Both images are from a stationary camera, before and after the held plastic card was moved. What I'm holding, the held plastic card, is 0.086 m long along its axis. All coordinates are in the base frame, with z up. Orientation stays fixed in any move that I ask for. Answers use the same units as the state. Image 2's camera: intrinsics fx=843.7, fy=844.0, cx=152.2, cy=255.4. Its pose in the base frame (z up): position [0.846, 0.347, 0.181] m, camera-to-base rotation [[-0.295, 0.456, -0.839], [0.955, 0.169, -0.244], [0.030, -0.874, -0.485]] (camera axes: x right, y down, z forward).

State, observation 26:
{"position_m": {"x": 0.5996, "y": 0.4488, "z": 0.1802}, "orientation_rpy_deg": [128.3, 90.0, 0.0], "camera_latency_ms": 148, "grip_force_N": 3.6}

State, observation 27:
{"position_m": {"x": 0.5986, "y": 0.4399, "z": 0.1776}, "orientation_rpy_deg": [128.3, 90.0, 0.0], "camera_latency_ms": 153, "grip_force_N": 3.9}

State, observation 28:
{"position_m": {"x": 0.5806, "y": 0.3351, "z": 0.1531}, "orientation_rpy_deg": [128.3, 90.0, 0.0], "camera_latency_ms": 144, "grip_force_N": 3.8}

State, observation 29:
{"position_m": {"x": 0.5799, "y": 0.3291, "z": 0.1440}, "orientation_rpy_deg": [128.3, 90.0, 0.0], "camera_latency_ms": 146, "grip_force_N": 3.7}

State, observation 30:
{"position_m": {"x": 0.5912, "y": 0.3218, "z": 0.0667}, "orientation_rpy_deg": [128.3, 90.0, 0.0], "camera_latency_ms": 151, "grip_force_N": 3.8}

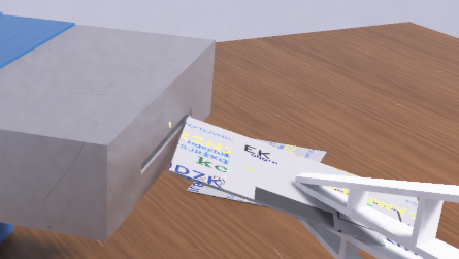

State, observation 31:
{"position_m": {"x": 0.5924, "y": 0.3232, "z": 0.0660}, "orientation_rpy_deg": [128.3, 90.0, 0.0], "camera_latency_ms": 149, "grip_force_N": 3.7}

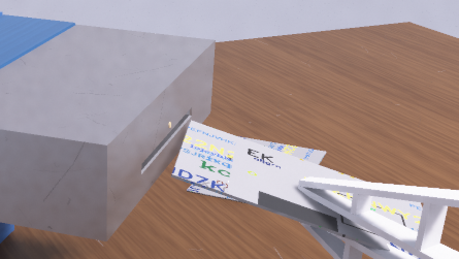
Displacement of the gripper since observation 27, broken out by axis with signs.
{"x": -0.0062, "y": -0.1167, "z": -0.1116}
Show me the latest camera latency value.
149 ms
